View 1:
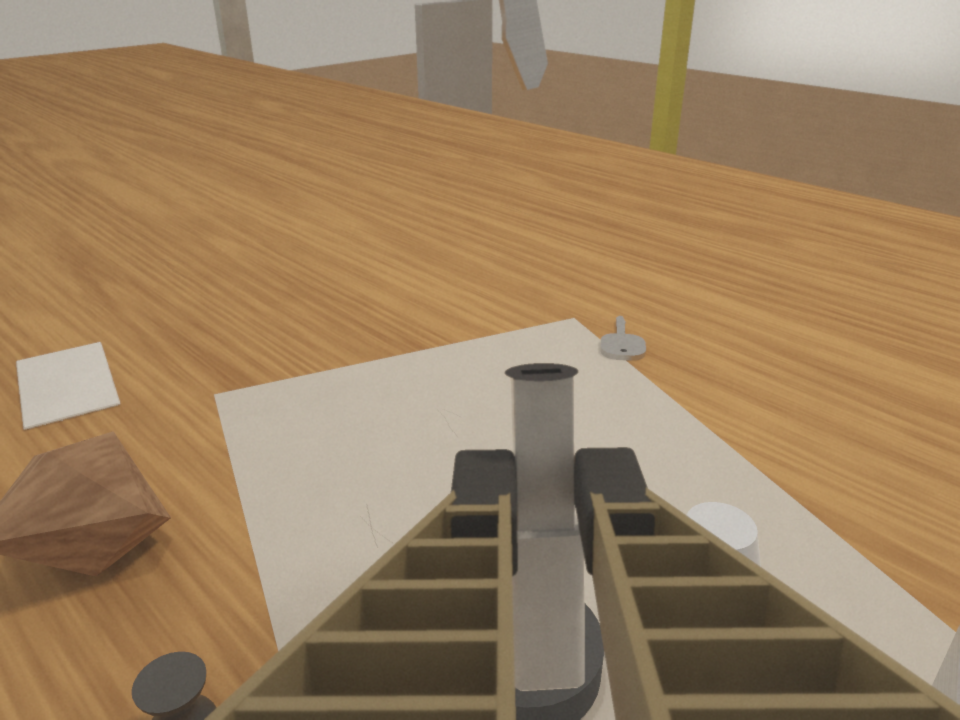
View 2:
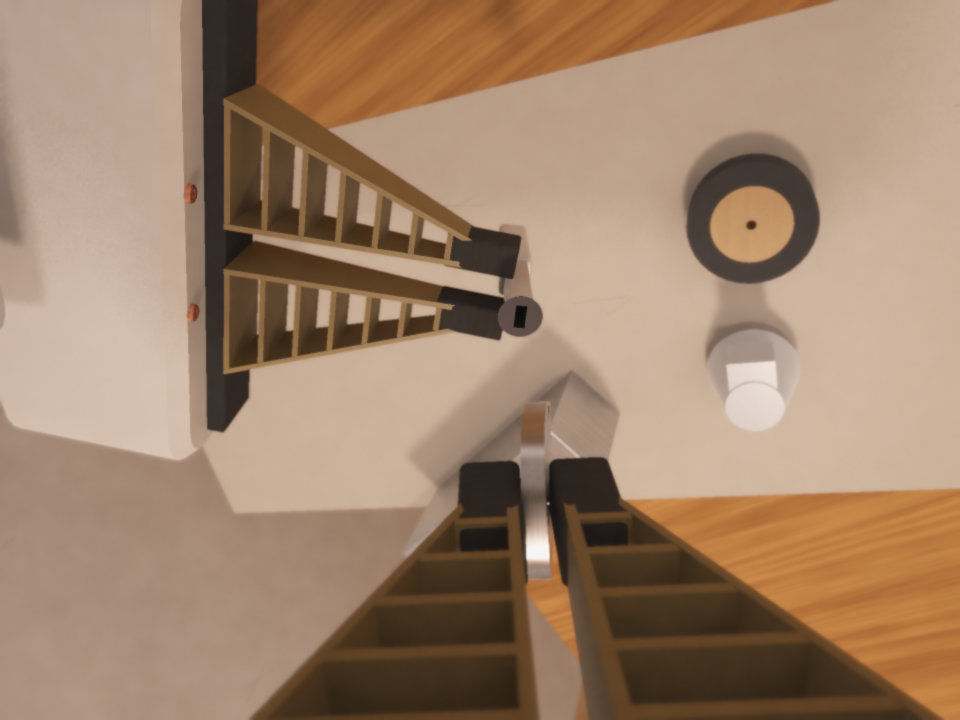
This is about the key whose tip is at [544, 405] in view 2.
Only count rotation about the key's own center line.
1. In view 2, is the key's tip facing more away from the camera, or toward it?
away
